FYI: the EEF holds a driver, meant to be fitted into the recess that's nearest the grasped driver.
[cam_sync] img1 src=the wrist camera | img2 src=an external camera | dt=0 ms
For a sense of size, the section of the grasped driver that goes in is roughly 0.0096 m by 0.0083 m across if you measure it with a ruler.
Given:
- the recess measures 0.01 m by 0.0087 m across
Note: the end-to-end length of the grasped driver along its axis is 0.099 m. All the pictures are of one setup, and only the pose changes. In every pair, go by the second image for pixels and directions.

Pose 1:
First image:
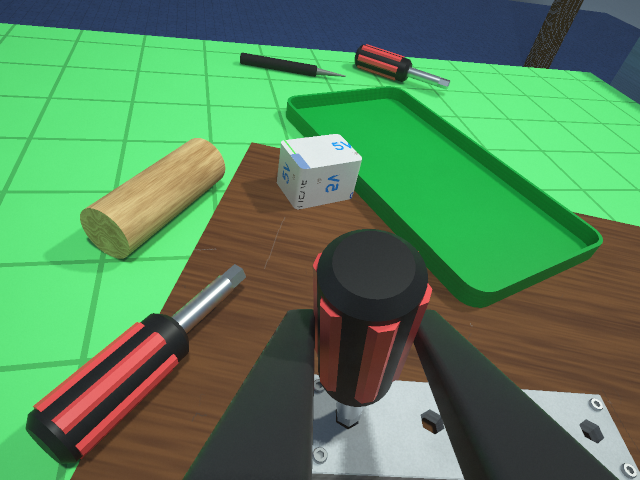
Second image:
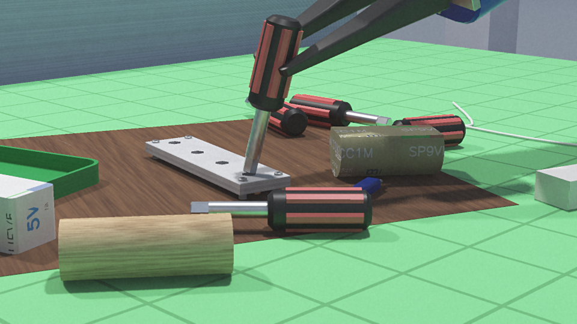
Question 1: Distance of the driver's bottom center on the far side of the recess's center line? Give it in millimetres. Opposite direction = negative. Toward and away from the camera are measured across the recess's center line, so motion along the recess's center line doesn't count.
0.0

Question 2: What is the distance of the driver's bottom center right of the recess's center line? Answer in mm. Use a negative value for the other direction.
0.0

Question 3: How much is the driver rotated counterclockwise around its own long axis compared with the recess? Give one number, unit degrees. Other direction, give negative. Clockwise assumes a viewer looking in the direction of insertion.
2

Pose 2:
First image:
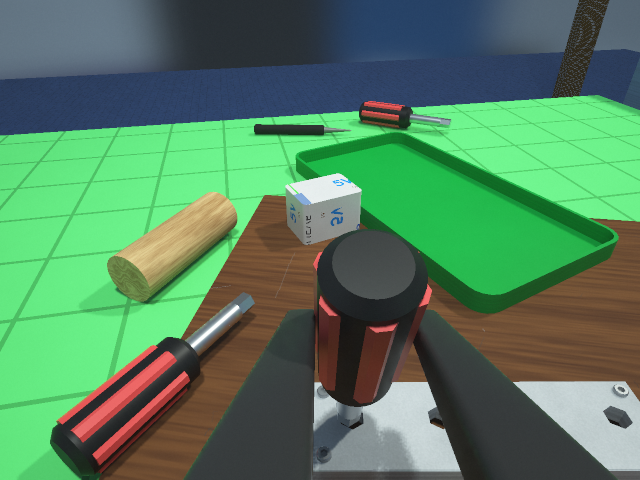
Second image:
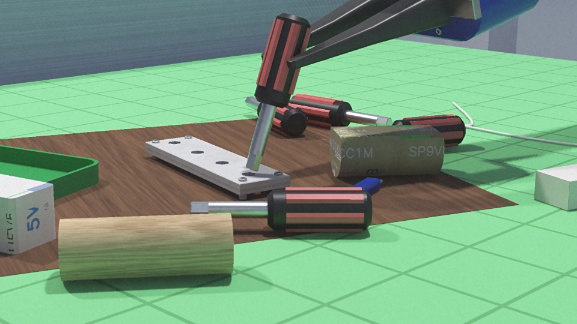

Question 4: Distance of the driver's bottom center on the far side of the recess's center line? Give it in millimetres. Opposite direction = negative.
-1.0

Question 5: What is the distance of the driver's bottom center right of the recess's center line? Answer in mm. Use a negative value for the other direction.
1.4

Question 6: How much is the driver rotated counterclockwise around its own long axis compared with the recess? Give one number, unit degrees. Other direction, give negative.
0
